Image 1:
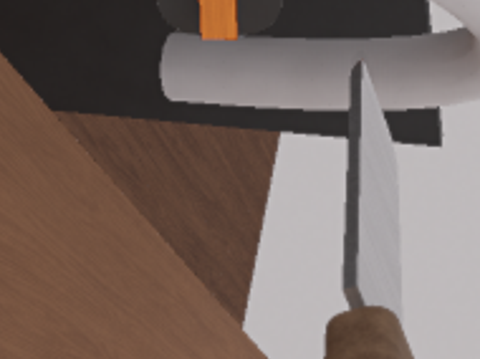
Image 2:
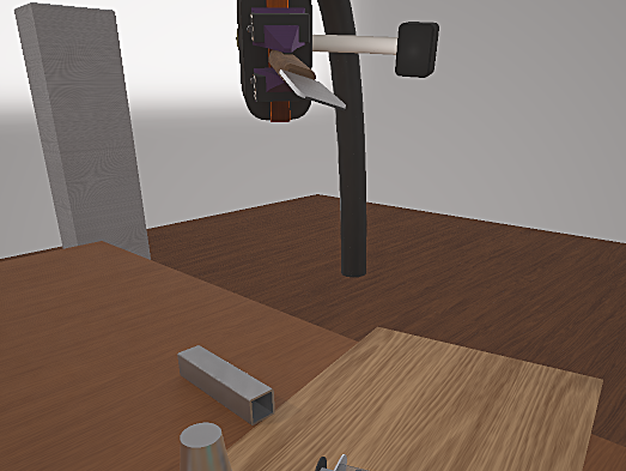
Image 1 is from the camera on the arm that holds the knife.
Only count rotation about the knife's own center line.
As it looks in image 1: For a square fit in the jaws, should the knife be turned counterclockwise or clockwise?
Clockwise

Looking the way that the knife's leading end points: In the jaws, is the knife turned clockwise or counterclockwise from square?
Counterclockwise

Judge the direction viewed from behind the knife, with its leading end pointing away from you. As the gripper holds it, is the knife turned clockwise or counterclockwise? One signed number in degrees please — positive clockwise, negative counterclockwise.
-18
